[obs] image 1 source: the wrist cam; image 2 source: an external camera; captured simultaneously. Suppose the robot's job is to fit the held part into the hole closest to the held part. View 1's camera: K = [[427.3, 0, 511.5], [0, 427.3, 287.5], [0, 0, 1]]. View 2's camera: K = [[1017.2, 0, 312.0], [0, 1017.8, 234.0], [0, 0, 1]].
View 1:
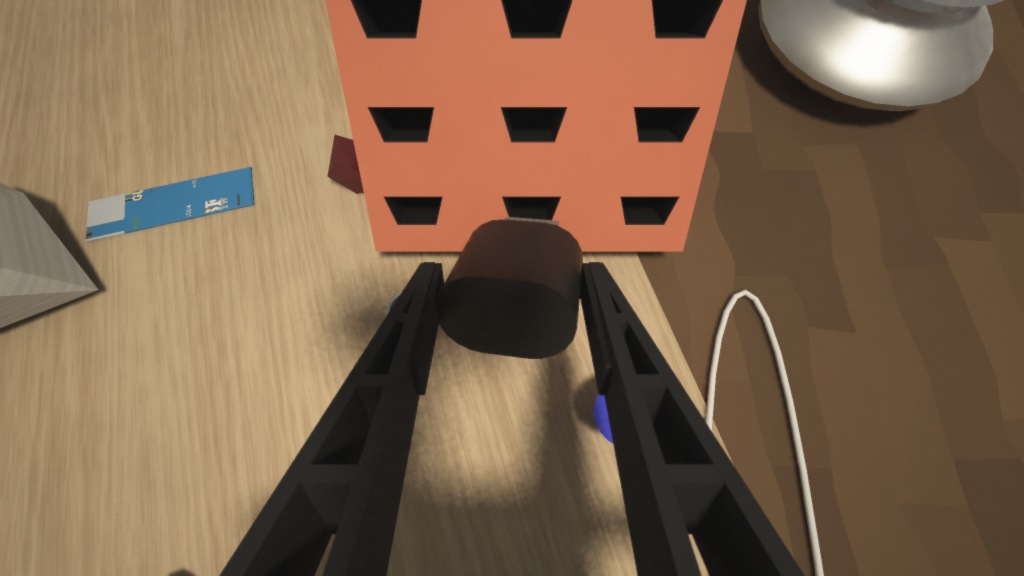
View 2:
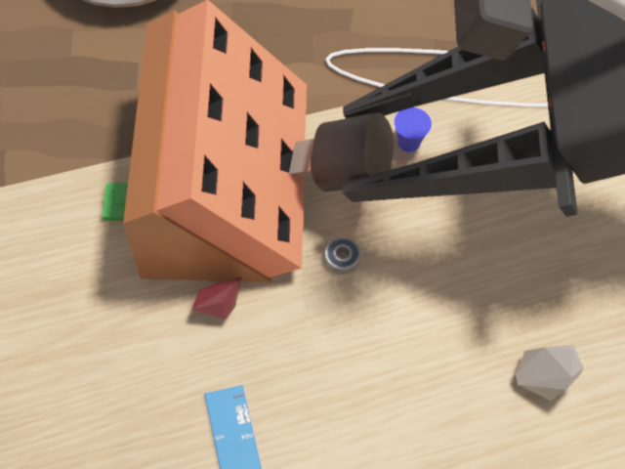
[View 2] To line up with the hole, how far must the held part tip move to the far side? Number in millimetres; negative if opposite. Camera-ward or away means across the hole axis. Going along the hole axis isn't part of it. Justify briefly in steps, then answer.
View 2: leading end at (296, 161), hole at (286, 158)
View 1: leading end at (532, 230), hole at (531, 211)
Let g be the gap along the axis, d the offset away from view 2's camera, and s the offset downward in view 2
s ≈ 3.9 mm
In view 2 it looks 4.9 mm out along the axis: 0.86 g + 0.51 d = 4.9
In view 1 it looks 7.3 mm out along the axis: 0.4 g + 0.78 d + 0.48 s = 7.3
Solving: g = 2.3 mm, d = 5.8 mm
Answer: -5.8
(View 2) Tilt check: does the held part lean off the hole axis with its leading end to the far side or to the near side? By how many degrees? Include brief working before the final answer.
If it were straight, the held part would be seen about 60° from end-on
It's seen about 54° from end-on
Its rear end leans 60 - 54 = 6° to the near side, so its leading end points to the far side
Answer: 6 degrees to the far side
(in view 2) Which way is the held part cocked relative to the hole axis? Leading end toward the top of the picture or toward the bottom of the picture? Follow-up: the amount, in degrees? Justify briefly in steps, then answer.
Leading end at (296, 161)
50 mm back along its center line: (371, 150)
If it were straight, that would be at (371, 134)
The difference has a component of 14.0 px toward the bottom of the picture
At about 1.84 px/mm, that's 14.0 / 1.84 = 7.6 mm
Its rear end leans asin(7.6 / 50) = 9° that way, so its leading end points toward the top of the picture
Answer: 9 degrees up
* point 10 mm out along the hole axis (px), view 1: (532, 222)
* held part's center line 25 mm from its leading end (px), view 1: (521, 264)
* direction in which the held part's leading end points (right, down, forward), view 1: [0.18, -0.56, 0.81]
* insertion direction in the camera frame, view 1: [0.00, -0.56, 0.83]
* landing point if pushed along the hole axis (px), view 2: (293, 162)
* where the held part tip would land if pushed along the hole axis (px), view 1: (531, 227)
